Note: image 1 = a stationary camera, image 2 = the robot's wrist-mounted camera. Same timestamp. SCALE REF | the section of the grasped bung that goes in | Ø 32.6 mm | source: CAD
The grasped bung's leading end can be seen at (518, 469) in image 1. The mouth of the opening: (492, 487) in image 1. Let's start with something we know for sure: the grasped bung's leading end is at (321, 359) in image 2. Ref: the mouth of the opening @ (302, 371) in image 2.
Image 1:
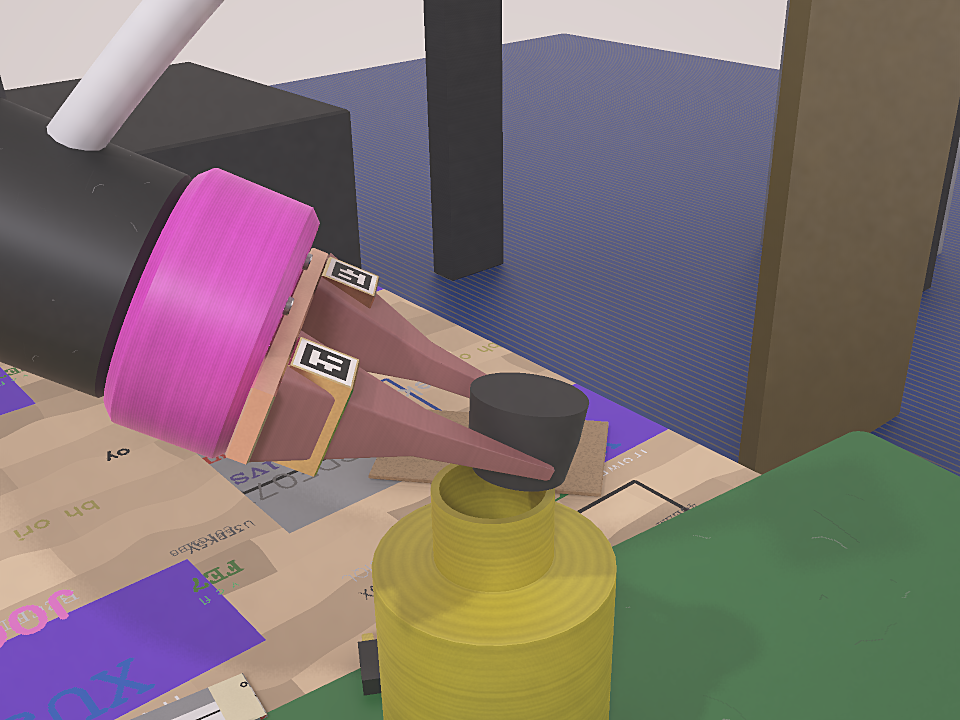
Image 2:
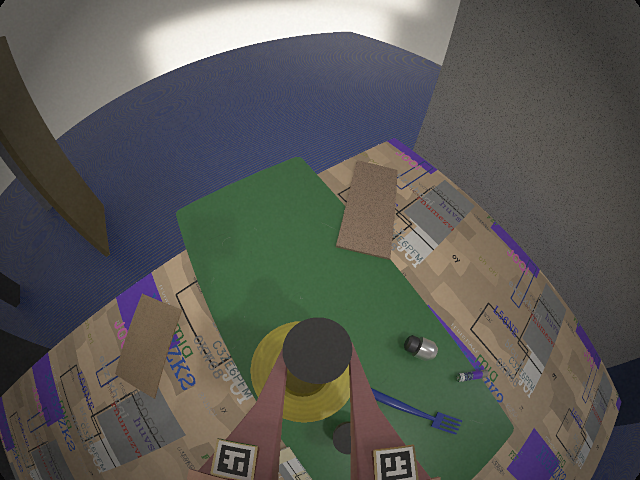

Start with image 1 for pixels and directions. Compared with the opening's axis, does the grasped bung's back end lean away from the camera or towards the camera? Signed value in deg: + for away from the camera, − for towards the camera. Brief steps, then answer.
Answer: Leading end at (518, 469)
20 mm back along its center line: (527, 407)
If it were straight, that would be at (518, 411)
The difference has a component of 4.8 px away from the camera
At about 1.73 px/mm, that's 4.8 / 1.73 = 2.8 mm
Its back end leans asin(2.8 / 20) = 8° that way, so its leading end points towards the camera
=> +8
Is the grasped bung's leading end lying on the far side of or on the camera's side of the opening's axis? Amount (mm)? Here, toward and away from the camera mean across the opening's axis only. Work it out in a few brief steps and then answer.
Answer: Leading end at (518, 469), opening at (492, 487)
Gap along the axis ≈ 13.3 mm
Pushed straight in, it lands at (518, 507)
Its miss has a component of 20.0 px towards the camera
Scale that way ≈ 1.87 px/mm
Offset = 20.0 / 1.87 = 10.7 mm
=> 10.7 mm to the camera's side
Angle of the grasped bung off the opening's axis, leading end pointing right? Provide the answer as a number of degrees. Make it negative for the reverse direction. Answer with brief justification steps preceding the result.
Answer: Leading end at (518, 469)
20 mm back along its center line: (527, 407)
If it were straight, that would be at (518, 411)
The difference has a component of 9.1 px right
At about 3.47 px/mm, that's 9.1 / 3.47 = 2.6 mm
Its back end leans asin(2.6 / 20) = 7° that way, so its leading end points left
=> -7
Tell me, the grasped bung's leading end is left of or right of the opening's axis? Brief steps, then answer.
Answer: Leading end at (518, 469), opening at (492, 487)
Gap along the axis ≈ 13.3 mm
Pushed straight in, it lands at (518, 507)
Its miss has a component of 25.9 px right
Scale that way ≈ 3.27 px/mm
Offset = 25.9 / 3.27 = 7.9 mm
=> Right
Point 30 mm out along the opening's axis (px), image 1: (491, 402)
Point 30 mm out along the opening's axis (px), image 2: (300, 370)
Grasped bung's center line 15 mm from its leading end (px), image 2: (318, 353)
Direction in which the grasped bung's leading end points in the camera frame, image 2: [0.09, 0.63, 0.77]
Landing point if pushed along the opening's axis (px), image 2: (320, 360)
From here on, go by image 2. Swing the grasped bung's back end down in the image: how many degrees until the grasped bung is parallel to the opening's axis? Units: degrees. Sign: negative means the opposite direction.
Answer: +8
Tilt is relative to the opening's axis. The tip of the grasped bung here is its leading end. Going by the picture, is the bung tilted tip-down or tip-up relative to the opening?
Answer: tip-down
